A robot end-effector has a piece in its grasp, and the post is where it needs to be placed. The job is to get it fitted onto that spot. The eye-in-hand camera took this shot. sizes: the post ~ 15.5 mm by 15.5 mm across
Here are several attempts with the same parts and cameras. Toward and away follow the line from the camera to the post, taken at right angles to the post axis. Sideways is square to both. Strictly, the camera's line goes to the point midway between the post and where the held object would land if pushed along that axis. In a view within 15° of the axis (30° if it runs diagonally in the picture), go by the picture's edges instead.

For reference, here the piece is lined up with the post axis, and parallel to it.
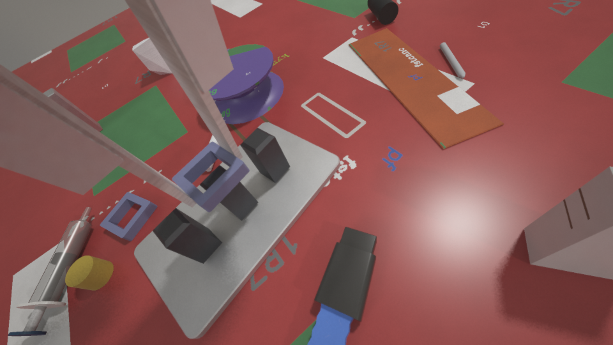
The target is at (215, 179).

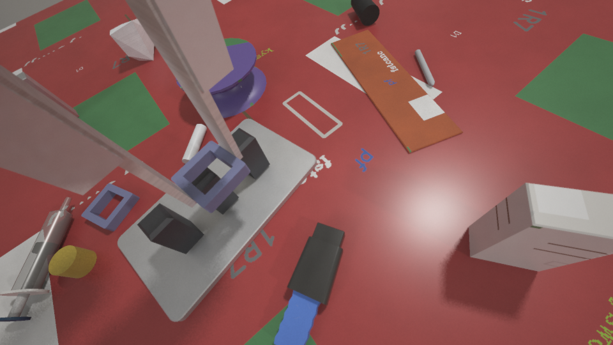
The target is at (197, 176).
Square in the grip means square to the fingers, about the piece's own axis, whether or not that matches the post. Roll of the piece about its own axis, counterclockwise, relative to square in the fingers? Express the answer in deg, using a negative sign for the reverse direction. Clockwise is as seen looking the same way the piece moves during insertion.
1
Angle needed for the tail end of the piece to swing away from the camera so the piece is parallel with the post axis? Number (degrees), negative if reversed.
0
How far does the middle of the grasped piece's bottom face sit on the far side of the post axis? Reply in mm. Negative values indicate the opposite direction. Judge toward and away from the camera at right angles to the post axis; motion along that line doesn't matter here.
-14.1
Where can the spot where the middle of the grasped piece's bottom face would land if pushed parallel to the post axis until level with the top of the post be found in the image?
(219, 182)

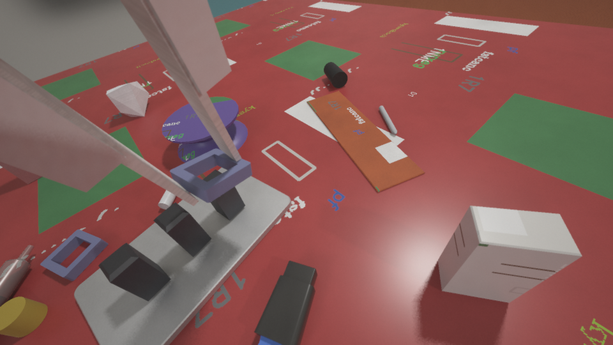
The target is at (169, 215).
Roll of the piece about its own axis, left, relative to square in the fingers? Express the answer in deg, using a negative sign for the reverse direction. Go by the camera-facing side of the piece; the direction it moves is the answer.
-9
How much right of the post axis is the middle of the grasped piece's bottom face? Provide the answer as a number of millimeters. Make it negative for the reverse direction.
29.7
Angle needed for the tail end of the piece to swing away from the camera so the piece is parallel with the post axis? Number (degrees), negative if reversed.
-4
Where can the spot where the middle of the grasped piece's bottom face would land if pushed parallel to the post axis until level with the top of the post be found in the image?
(227, 199)

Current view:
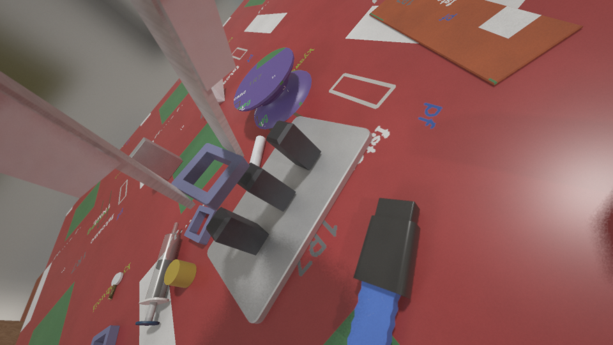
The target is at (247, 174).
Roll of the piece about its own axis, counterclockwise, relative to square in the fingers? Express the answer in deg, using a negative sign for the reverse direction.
9
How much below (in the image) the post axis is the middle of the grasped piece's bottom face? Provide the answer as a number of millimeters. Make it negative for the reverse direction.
10.7
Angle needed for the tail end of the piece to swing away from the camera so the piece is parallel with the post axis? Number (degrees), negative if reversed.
18
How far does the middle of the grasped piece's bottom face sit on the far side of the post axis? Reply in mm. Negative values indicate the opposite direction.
1.2
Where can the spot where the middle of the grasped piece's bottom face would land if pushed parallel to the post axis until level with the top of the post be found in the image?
(236, 190)

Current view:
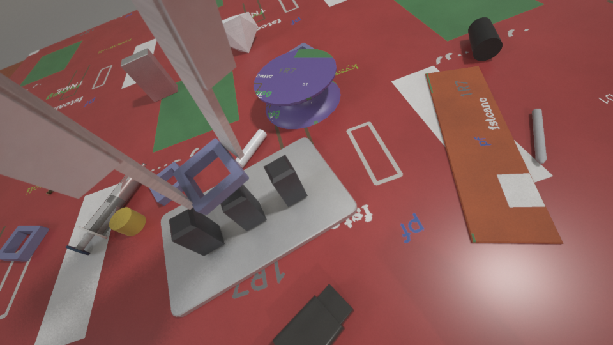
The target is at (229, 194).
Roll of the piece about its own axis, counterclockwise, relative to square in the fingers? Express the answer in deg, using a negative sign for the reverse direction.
-12
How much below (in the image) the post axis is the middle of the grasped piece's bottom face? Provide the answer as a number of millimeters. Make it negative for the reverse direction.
-0.6
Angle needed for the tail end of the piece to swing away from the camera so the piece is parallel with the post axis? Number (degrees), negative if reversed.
9
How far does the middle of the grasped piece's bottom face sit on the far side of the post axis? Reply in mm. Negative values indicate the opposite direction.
2.6
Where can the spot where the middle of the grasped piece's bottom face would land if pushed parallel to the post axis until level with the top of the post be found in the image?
(228, 191)

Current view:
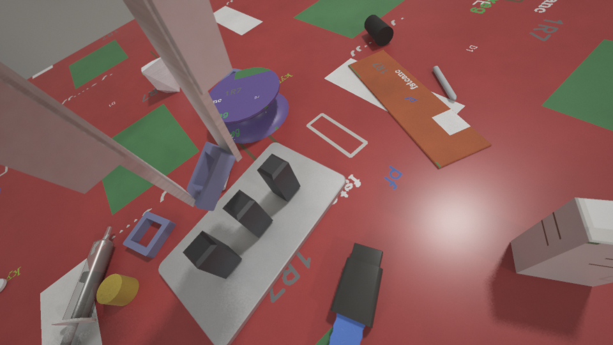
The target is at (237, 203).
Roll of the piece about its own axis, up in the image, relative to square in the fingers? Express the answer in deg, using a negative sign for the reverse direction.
-5
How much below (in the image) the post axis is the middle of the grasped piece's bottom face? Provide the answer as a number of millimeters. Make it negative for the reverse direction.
-2.7
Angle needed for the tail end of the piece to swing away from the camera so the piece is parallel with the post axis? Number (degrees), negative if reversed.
-21
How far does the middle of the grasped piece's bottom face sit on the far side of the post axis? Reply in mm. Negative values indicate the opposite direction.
4.3
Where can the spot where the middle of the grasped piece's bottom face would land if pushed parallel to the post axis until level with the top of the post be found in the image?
(236, 196)

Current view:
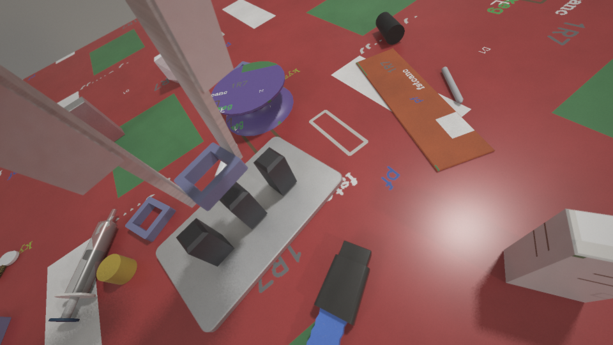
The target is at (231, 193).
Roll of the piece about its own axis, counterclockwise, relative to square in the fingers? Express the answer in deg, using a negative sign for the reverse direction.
0
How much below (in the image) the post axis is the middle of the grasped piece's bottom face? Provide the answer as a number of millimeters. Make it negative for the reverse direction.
0.0
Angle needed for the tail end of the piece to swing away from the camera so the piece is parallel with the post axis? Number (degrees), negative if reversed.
-7
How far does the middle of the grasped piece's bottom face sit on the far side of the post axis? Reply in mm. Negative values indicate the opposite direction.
-3.1
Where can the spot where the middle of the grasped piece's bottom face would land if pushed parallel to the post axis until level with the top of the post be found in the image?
(233, 196)

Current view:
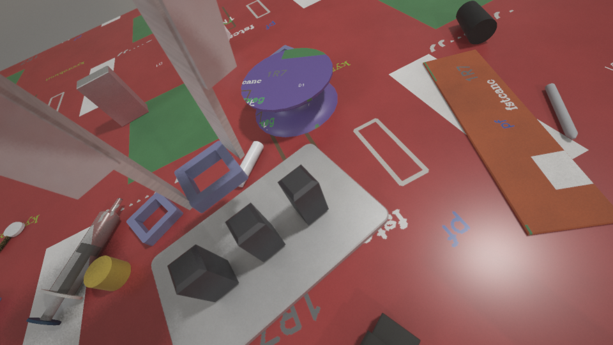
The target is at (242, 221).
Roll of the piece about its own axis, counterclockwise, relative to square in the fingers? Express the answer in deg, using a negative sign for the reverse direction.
-13
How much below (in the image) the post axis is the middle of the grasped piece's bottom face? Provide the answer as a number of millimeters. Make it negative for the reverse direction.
-6.0
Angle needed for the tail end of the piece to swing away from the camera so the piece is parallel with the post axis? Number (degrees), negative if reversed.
0
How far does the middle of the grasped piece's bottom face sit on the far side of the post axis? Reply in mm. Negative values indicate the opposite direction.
32.1
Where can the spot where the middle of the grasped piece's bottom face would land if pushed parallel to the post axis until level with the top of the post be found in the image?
(216, 180)
